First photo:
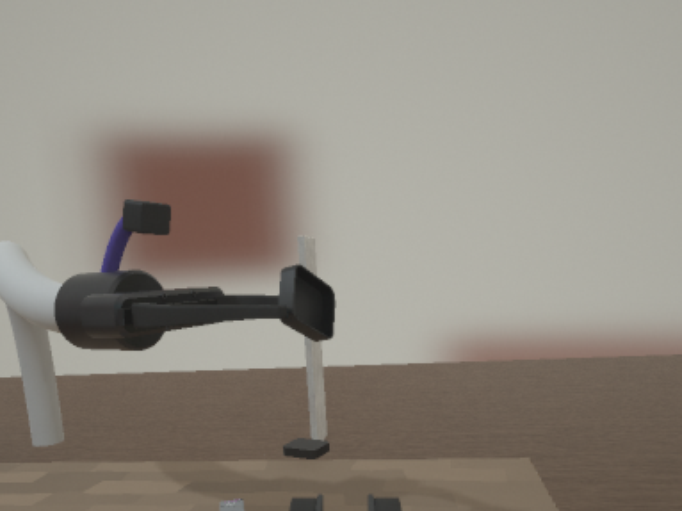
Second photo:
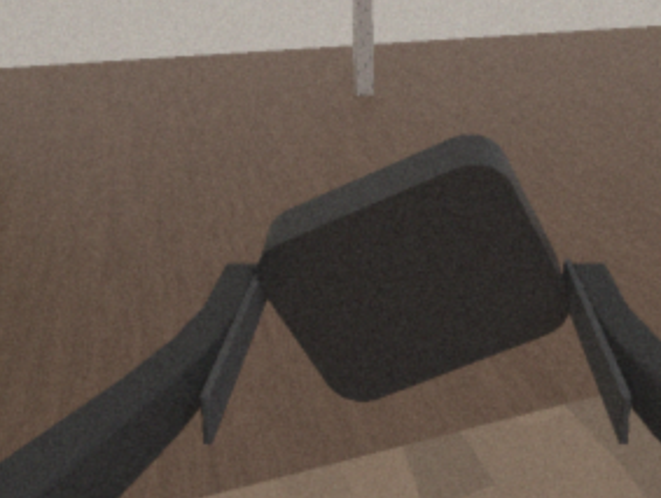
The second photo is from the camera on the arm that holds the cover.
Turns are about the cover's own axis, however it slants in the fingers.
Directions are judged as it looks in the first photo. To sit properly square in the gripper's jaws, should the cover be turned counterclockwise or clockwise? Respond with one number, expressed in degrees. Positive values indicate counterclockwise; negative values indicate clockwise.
26
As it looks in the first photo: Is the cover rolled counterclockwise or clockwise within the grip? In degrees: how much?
26° clockwise
